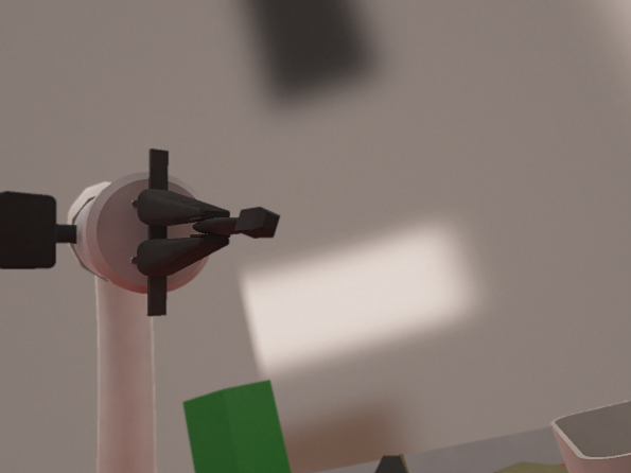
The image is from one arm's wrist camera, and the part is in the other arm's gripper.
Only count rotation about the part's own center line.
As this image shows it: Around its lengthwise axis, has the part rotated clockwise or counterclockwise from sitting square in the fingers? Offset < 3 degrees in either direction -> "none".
clockwise
